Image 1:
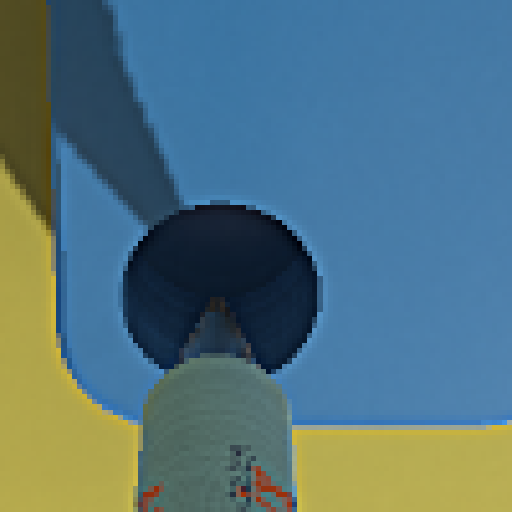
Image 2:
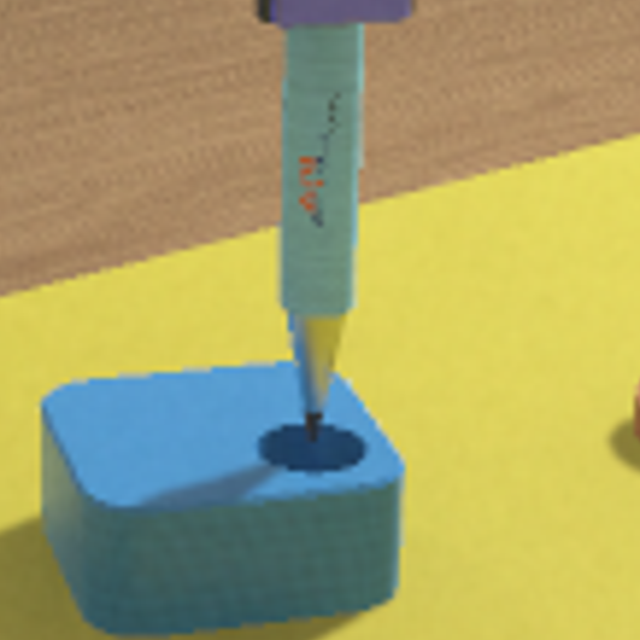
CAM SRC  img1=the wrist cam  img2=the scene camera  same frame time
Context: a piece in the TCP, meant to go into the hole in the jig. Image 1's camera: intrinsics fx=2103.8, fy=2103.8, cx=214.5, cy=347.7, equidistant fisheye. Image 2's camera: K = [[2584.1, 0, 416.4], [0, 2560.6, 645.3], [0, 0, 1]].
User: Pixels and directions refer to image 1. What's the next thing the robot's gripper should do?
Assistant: It's lined up and straight, so guide it straight in.

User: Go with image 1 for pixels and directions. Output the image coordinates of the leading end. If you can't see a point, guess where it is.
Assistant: (217,302)

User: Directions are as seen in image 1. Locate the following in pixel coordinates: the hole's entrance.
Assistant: (220,296)

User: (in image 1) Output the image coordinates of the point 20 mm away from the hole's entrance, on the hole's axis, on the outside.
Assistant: (220,376)

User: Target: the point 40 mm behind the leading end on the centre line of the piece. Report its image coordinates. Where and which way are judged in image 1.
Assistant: (216,478)

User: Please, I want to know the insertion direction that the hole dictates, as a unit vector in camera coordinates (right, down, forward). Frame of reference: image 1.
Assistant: [0.00, -0.42, 0.91]

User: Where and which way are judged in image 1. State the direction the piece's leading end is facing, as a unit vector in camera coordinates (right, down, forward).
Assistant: [0.00, -0.41, 0.91]

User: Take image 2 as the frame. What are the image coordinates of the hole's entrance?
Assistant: (311,447)

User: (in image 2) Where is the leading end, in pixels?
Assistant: (312,441)

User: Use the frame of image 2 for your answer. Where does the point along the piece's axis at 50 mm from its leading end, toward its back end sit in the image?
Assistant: (319,196)

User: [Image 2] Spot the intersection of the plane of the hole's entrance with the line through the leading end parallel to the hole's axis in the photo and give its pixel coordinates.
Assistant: (312,448)

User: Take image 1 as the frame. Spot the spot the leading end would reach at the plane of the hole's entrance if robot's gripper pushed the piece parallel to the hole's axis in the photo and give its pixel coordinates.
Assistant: (217,296)
